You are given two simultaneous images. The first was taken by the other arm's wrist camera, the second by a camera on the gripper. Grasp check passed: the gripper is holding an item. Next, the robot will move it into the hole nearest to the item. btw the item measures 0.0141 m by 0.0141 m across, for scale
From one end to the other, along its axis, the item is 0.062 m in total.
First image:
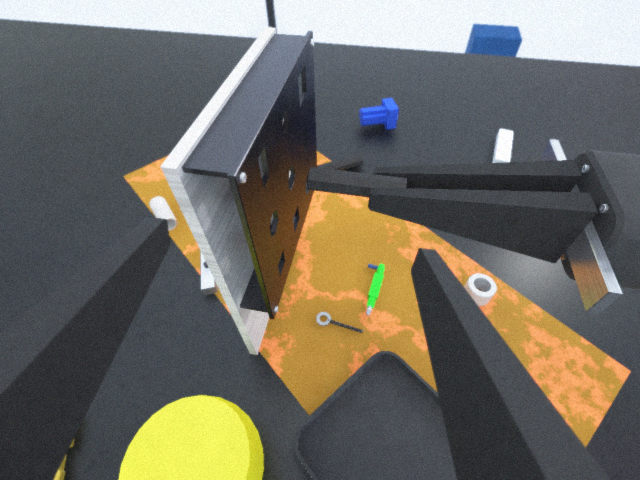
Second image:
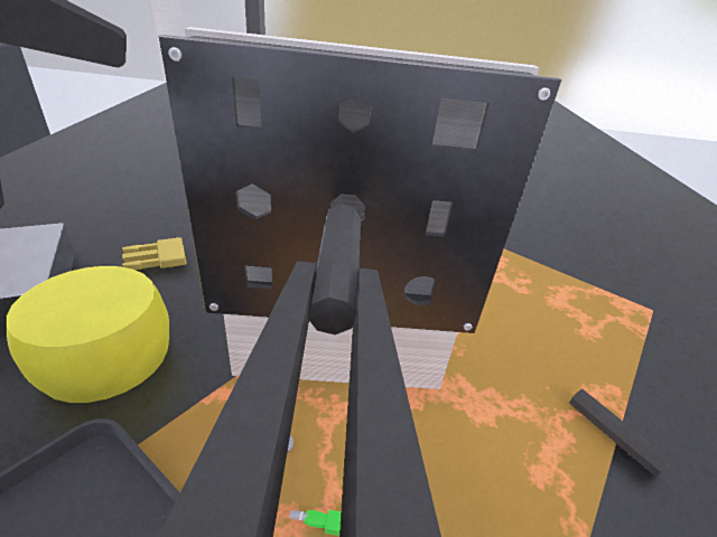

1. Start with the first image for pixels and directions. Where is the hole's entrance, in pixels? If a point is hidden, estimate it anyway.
(291, 177)
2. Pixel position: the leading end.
(310, 178)
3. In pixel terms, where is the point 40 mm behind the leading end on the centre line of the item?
(370, 185)
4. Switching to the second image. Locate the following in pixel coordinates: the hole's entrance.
(347, 210)
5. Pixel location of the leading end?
(342, 219)
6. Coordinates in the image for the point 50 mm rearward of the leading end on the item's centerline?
(334, 291)
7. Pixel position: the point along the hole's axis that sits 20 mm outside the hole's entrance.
(345, 232)
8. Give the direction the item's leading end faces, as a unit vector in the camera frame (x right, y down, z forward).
[0.01, -0.58, 0.82]
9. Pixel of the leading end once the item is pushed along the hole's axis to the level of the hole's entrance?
(344, 206)
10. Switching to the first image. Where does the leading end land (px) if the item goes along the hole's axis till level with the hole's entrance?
(291, 176)
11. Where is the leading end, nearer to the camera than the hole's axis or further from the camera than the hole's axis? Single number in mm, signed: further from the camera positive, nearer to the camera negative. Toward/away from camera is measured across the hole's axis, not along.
-2.5
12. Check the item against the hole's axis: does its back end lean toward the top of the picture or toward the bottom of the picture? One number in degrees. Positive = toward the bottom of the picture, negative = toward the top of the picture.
0
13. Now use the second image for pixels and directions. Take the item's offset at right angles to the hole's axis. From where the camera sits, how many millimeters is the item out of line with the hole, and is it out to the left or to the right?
1.5 mm, to the left
